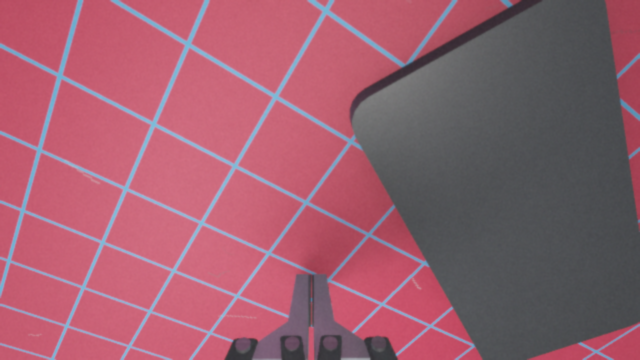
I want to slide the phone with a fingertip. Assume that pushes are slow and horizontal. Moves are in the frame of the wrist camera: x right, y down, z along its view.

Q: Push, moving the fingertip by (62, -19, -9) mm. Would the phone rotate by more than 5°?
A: No
